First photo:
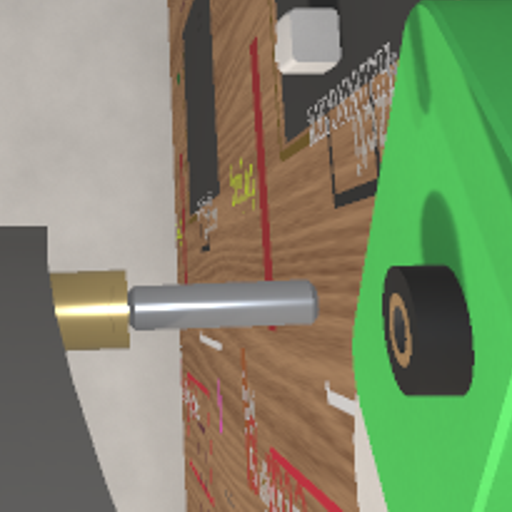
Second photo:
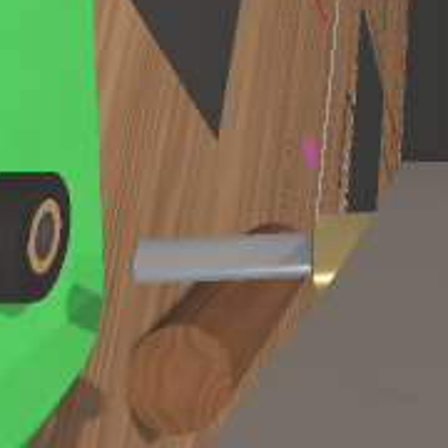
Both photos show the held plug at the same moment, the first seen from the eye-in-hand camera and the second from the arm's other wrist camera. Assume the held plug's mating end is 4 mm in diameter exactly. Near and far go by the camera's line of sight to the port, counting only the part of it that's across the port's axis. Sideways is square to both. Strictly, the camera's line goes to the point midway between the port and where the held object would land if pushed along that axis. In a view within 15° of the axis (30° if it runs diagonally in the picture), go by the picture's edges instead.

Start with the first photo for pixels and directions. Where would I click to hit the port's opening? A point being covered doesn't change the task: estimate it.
(399, 329)

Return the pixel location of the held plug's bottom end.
(315, 301)

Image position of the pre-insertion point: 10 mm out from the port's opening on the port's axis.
(296, 330)

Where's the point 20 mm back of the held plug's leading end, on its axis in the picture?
(107, 309)

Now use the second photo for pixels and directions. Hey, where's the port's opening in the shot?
(44, 235)

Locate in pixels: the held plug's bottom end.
(134, 262)

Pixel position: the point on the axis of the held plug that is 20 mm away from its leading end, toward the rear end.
(340, 252)

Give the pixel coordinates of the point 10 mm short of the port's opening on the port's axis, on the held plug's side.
(149, 234)

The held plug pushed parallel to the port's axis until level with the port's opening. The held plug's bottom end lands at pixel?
(50, 262)

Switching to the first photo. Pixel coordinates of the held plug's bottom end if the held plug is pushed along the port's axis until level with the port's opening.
(401, 300)

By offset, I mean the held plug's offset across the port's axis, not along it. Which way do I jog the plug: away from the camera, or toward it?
away

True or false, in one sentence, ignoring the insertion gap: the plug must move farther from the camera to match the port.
True, it must move farther from the camera.

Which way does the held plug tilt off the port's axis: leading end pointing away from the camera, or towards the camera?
towards

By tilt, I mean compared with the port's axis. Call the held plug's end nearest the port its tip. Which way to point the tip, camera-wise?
Away from the camera.

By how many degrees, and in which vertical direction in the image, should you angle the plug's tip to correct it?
2° down

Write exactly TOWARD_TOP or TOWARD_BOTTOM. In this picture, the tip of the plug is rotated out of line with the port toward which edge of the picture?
TOWARD_TOP

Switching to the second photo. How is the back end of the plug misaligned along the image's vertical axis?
Tilted up
